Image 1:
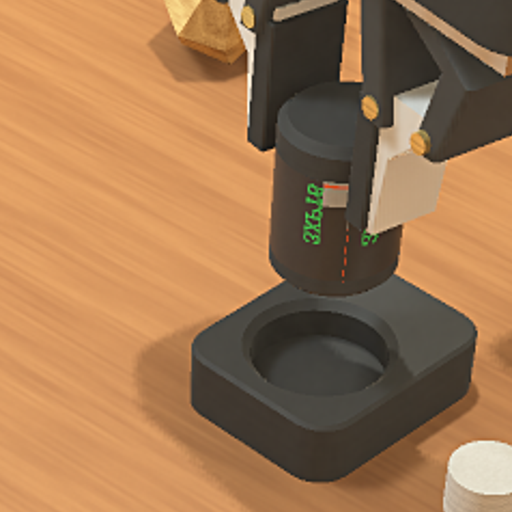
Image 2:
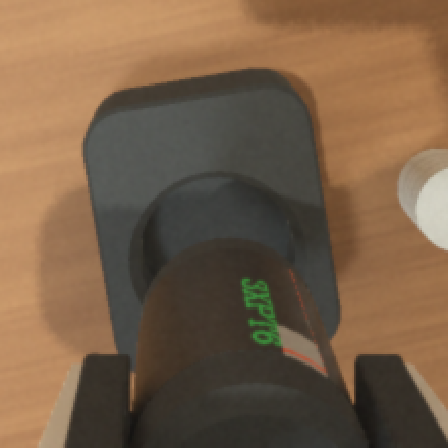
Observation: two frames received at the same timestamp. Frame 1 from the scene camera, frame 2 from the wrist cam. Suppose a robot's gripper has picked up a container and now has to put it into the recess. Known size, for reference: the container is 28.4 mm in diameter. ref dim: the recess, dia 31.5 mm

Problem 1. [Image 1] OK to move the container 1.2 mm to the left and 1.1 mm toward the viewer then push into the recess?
Yes. It's already straight, so go ahead.
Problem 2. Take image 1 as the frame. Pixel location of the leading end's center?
(332, 263)
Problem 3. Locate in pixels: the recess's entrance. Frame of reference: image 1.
(319, 346)
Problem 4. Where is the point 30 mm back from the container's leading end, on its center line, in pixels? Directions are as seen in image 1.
(343, 144)
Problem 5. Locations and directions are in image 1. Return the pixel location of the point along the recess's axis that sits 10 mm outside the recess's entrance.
(323, 310)
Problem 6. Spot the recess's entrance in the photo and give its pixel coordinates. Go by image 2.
(218, 259)
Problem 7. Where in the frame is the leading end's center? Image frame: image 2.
(227, 317)
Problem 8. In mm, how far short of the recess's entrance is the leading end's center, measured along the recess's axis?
21.9 mm
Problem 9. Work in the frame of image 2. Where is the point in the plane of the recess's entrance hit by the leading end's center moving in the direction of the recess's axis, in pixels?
(218, 251)
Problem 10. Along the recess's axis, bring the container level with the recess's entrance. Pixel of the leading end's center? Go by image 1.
(325, 343)
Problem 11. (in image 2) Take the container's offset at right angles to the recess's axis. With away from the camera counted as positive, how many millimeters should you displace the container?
1.6 mm
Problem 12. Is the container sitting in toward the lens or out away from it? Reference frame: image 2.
in
